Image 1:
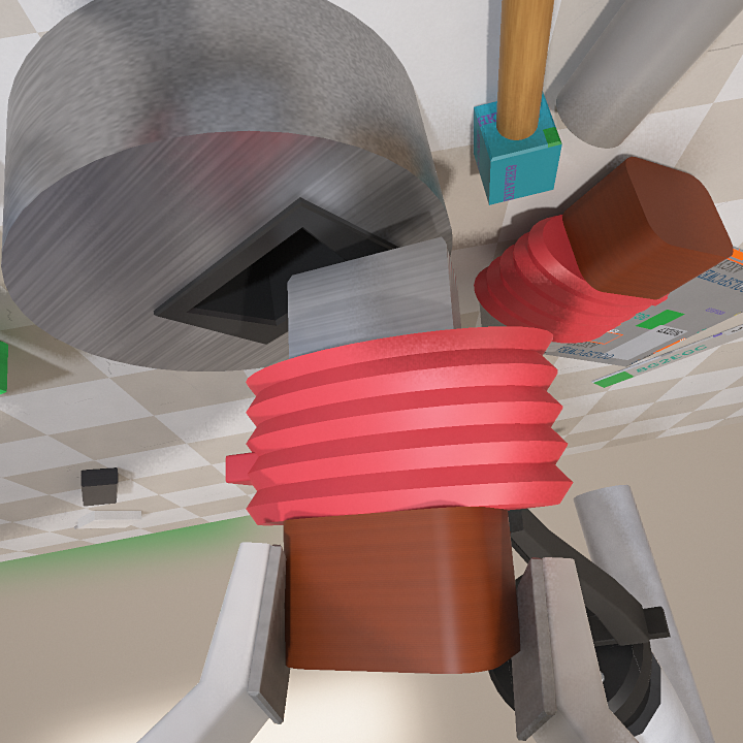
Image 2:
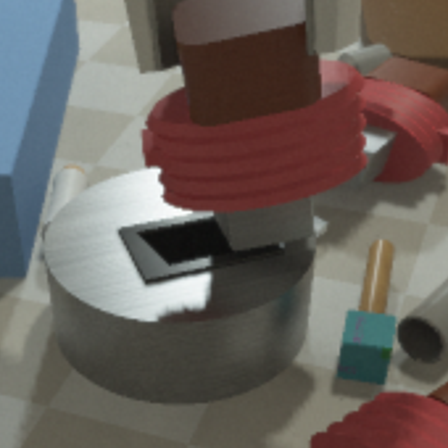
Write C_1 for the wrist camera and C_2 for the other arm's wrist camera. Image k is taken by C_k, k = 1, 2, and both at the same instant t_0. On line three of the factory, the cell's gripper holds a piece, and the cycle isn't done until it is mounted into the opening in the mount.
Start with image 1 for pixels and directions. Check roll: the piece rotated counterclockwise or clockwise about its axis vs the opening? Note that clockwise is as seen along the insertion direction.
Clockwise

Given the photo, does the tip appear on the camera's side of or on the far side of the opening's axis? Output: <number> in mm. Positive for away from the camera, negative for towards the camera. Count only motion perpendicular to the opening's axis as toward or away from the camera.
-6.2

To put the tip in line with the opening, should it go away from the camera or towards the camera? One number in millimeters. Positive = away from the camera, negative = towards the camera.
6.2

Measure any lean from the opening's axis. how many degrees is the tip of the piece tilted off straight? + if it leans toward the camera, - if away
+6°

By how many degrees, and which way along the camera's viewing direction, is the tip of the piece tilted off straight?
6° toward the camera

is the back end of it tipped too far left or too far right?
left

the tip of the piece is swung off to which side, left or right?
right

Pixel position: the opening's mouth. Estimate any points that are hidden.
x=280, y=287

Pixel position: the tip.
x=382, y=273

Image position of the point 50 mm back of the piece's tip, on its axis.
x=399, y=553

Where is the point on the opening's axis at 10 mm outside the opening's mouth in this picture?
x=287, y=333

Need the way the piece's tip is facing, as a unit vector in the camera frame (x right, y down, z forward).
[-0.05, -0.96, 0.26]

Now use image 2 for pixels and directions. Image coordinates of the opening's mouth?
x=199, y=238

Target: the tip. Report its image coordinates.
x=268, y=227

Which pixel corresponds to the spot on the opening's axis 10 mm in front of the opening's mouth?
x=199, y=209

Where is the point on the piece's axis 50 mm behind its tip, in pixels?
x=249, y=69

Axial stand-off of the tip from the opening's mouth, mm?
4.3 mm

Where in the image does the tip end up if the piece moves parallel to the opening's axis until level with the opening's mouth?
x=268, y=239

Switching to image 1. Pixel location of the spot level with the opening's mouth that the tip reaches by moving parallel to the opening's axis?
x=378, y=253
